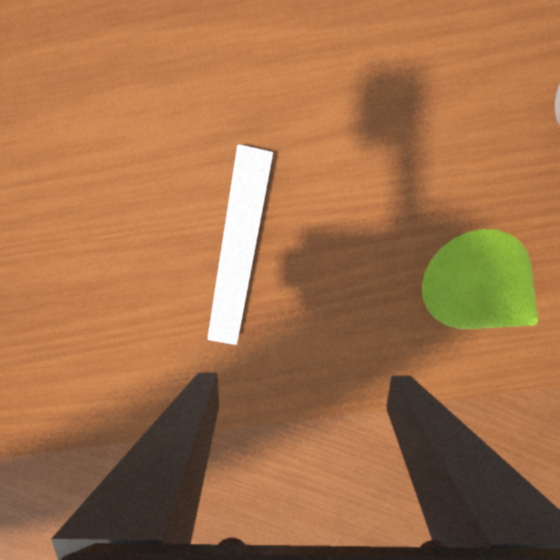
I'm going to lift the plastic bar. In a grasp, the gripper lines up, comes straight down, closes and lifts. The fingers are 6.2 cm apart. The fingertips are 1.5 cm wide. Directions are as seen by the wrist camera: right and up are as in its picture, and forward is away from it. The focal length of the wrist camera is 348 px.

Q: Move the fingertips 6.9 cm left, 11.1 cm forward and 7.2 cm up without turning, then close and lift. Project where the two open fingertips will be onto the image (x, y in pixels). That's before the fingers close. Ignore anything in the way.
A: [146, 231] and [237, 233]

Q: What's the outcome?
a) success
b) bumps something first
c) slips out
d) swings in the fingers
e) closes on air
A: b
